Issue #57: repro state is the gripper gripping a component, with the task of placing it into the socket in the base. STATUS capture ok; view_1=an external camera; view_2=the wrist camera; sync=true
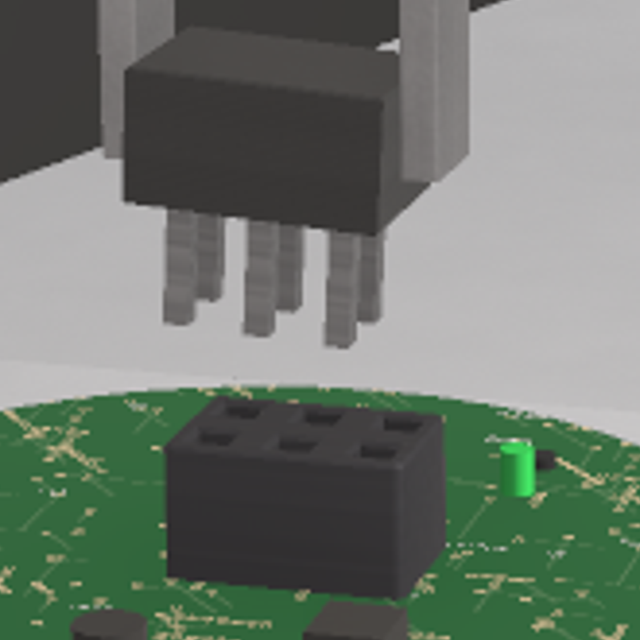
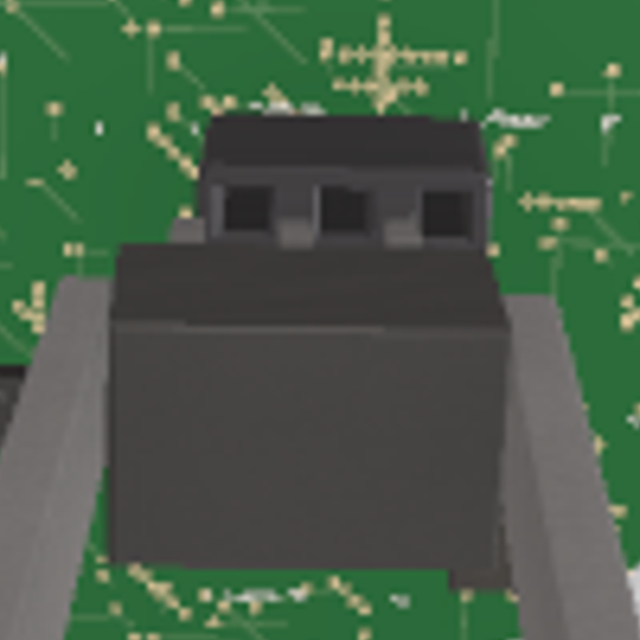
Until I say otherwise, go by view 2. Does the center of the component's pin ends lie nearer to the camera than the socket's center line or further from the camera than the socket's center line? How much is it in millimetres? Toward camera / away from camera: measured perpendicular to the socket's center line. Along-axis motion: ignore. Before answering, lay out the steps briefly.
View 2: leading end at (292, 283), socket at (342, 260)
View 1: leading end at (272, 320), socket at (305, 429)
Let g be the gap along the axis, d the offset away from view 2's camera, and s the offset to the right in view 2
s ≈ -3.8 mm
In view 2 it looks 1.7 mm out along the axis: 0.4 g + 0.92 d + 0.03 s = 1.7
In view 1 it looks 10.4 mm out along the axis: 0.95 g - 0.31 d - 0.1 s = 10.4
Solving: g = 9.8 mm, d = -2.3 mm
=> 2.3 mm nearer
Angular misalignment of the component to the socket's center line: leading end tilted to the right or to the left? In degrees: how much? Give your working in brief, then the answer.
Leading end at (292, 283)
20 mm back along its center line: (303, 410)
If it were straight, that would be at (285, 410)
The difference has a component of 17.4 px to the right
At about 15.28 px/mm, that's 17.4 / 15.28 = 1.1 mm
Its tail end leans asin(1.1 / 20) = 3° that way, so its leading end points to the left
=> 3 degrees left
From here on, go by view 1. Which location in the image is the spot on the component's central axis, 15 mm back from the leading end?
(278, 169)
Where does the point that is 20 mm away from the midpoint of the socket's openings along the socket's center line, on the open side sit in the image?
(302, 227)
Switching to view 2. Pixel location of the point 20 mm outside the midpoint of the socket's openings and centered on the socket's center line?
(342, 374)
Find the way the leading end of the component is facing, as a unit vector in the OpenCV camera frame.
[-0.03, -0.28, 0.96]
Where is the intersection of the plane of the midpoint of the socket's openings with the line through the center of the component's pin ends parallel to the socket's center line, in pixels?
(295, 233)
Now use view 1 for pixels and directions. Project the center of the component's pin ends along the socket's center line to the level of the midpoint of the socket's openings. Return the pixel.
(274, 418)
